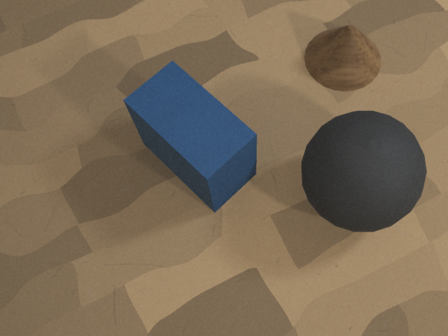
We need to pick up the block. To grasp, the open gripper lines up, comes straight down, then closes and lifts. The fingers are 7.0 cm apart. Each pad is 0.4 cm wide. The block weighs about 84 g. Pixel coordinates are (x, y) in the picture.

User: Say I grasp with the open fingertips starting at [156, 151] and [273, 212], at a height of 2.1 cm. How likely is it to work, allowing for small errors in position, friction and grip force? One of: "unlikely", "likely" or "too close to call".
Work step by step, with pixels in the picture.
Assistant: Way in: a finger hits the block at [148, 122].
Answer: unlikely
